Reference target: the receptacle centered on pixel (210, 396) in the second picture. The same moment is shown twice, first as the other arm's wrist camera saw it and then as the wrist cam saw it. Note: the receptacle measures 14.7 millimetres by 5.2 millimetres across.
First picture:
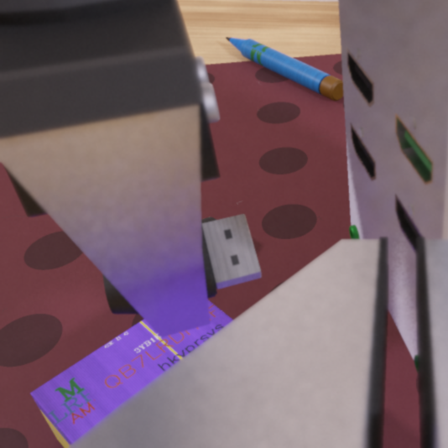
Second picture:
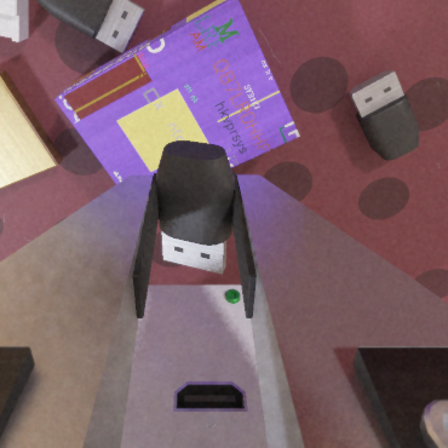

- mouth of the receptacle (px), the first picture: (363, 154)
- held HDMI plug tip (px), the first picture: (253, 247)
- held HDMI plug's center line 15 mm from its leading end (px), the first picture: (178, 265)
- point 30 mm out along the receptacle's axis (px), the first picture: (215, 185)
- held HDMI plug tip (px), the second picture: (195, 260)
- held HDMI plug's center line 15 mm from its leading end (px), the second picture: (195, 205)
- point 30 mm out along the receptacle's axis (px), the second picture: (212, 297)
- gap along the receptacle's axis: 25.3 mm
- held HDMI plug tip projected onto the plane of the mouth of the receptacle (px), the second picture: (195, 337)
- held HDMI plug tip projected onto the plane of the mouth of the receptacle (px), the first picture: (370, 218)
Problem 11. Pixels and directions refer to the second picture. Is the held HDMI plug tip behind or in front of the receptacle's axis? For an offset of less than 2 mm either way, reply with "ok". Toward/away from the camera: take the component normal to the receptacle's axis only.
behind
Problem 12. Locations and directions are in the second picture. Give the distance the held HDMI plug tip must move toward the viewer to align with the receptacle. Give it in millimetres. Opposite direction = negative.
14.7
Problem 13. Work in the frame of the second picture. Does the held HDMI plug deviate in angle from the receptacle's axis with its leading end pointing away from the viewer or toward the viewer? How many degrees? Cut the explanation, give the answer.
0°
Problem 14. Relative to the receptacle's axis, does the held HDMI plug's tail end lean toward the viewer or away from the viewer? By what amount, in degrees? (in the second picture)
0°
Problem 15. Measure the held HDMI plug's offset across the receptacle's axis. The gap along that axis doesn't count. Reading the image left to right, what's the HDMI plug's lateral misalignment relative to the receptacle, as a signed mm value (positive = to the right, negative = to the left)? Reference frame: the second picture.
-3.6 mm
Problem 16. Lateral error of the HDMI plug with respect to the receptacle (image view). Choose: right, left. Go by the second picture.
Left
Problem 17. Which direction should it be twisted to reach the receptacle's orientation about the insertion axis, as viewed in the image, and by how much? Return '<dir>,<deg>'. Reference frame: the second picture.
counterclockwise,20
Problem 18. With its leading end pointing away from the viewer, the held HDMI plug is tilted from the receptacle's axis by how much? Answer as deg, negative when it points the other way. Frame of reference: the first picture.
0
